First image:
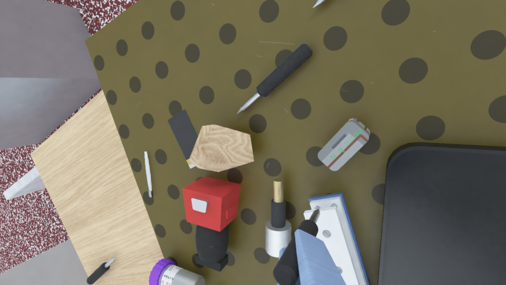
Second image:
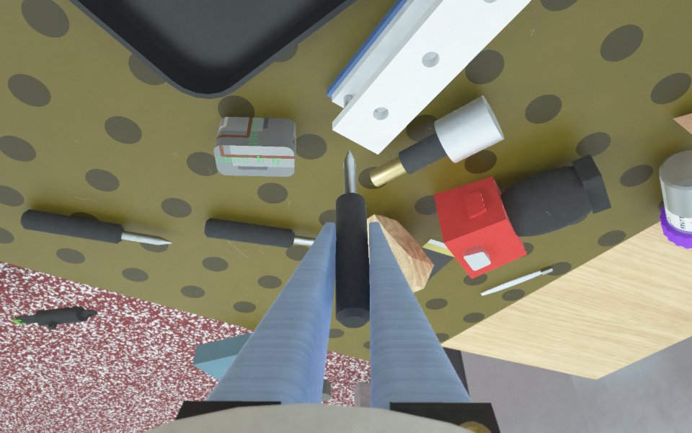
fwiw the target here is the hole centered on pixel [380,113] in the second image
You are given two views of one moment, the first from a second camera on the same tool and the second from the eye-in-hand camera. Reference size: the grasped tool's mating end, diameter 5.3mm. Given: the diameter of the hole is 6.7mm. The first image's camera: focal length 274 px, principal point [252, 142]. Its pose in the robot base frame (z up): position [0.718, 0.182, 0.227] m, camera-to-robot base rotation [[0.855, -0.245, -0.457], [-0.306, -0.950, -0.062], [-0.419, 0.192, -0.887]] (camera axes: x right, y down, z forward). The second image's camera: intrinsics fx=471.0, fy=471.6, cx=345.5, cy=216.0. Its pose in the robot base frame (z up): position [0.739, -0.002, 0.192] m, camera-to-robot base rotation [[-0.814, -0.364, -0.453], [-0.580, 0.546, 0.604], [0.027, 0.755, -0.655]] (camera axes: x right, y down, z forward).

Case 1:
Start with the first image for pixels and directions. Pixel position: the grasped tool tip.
[318, 209]
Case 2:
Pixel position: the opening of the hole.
[326, 233]
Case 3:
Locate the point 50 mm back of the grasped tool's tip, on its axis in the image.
[301, 242]
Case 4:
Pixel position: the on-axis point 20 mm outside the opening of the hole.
[321, 247]
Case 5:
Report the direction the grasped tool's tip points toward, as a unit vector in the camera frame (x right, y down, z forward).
[0.42, -0.18, 0.89]
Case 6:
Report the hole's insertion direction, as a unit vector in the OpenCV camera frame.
[0.42, -0.19, 0.89]
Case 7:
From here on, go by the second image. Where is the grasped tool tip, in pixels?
[349, 150]
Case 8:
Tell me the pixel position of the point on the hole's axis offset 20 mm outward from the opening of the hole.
[384, 145]
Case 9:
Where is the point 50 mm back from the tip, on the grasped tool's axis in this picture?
[351, 240]
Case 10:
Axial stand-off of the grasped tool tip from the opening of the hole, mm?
3.4 mm
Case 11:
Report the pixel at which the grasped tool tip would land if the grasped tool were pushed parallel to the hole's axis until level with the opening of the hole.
[349, 145]
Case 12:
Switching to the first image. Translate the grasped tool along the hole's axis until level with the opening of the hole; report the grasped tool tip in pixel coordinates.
[319, 207]
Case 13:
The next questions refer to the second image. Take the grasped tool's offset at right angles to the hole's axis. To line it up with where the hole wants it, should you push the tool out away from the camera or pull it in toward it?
Pull in
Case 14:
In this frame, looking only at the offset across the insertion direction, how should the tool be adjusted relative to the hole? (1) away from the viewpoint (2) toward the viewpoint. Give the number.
2
